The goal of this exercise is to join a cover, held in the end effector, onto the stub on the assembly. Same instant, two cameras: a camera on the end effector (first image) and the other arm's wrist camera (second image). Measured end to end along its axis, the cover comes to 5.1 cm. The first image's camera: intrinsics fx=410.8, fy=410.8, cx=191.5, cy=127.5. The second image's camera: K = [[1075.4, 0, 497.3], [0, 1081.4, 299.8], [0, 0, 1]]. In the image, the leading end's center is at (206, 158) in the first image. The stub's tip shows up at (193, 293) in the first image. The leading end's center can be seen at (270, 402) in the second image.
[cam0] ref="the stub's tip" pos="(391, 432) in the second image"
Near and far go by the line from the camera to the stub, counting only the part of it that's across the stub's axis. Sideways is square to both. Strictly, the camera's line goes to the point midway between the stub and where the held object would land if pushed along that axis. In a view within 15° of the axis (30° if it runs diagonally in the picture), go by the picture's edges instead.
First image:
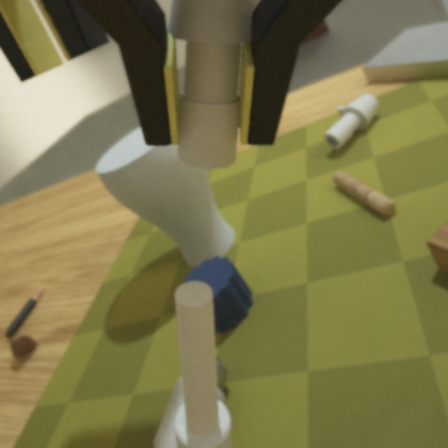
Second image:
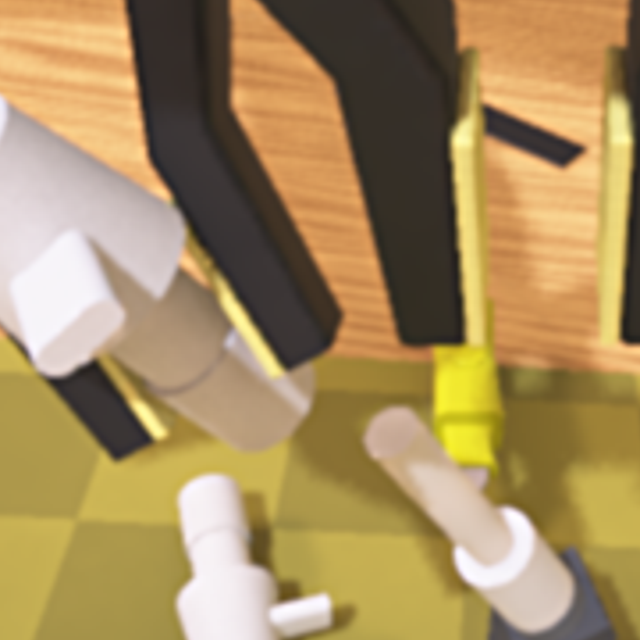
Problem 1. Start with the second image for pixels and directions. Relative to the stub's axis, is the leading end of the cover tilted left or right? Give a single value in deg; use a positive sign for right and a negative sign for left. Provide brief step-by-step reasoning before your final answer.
Leading end at (270, 402)
30 mm back along its center line: (101, 275)
If it were straight, that would be at (124, 260)
The difference has a component of 28.0 px left
At about 9.43 px/mm, that's 28.0 / 9.43 = 3.0 mm
Its back end leans asin(3.0 / 30) = 6° that way, so its leading end points right
Final answer: 6
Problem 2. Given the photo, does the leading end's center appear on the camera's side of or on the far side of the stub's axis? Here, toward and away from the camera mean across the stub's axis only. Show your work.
The second image: leading end at (270, 402), stub at (391, 432)
The first image: leading end at (206, 158), stub at (193, 293)
Let g be the gap along the axis, d the offset away from the second image's camera, and s the offset to the right in the second image
s ≈ -9.2 mm
In the second image it looks 13.4 mm out along the axis: 0.67 g + 0.75 d + 0.03 s = 13.4
In the first image it looks 30.9 mm out along the axis: 0.77 g - 0.6 d - 0.22 s = 30.9
Solving: g = 30.5 mm, d = -9.0 mm
Final answer: Camera's side
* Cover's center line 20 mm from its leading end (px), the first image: (211, 78)
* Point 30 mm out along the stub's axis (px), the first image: (185, 181)
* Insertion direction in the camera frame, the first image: [0.06, 0.95, 0.30]
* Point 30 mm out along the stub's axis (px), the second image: (292, 323)
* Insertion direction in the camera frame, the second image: [0.38, 0.58, 0.72]
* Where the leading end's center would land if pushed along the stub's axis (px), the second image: (378, 507)
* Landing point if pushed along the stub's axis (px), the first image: (211, 262)
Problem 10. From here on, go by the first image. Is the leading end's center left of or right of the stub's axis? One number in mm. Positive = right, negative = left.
5.2
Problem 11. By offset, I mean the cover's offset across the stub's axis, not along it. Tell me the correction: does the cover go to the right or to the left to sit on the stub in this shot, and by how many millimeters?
To the left, 5.2 millimeters
